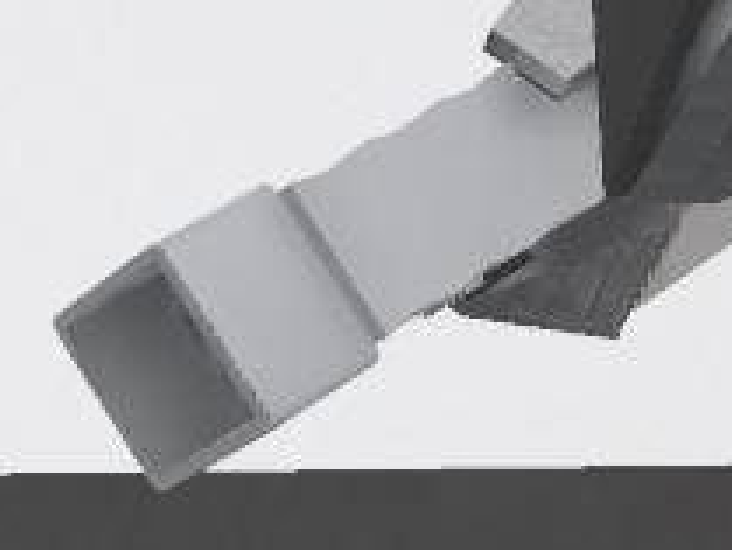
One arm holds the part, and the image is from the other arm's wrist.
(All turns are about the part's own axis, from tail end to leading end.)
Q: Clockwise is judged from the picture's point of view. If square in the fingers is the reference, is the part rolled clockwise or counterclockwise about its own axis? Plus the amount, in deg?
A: 27 deg clockwise
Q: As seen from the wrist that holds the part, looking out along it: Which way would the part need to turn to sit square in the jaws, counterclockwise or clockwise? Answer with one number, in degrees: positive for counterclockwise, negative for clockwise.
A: -27
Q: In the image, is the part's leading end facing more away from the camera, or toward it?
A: Toward
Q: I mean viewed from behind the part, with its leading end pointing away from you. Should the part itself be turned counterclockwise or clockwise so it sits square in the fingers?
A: Clockwise
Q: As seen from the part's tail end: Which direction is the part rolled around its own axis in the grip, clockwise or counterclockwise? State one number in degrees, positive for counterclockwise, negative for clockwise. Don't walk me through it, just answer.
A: 27
